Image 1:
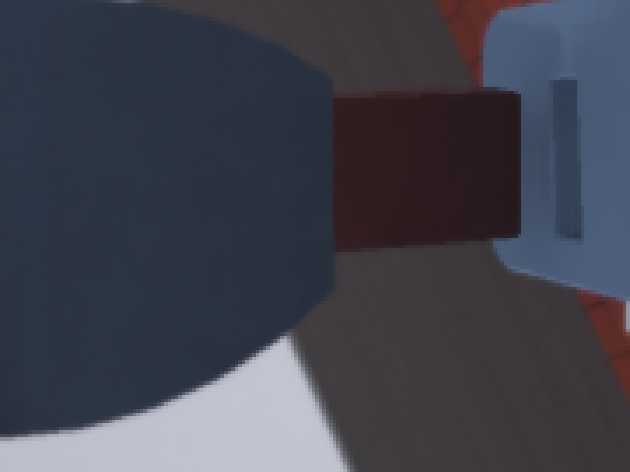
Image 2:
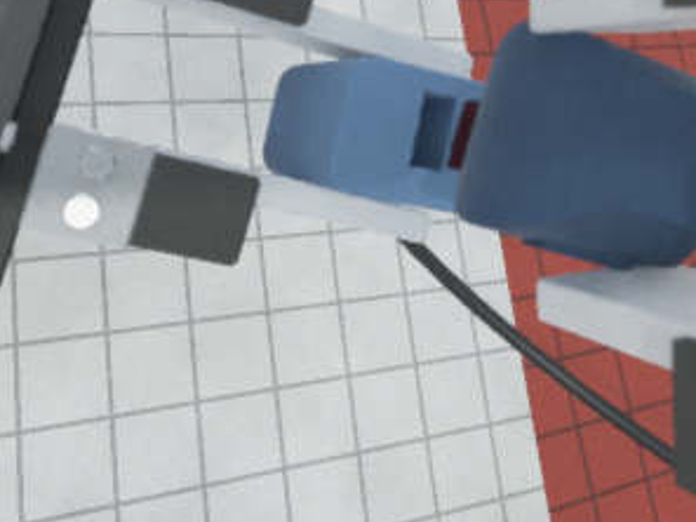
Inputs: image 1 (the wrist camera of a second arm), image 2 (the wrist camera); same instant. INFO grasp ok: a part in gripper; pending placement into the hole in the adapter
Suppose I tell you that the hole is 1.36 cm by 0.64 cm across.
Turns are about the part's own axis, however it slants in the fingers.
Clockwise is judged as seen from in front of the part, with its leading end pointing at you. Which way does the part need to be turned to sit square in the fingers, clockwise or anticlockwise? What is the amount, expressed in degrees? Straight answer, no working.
clockwise, 19°
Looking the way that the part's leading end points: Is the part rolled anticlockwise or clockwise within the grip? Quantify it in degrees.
clockwise, 19°
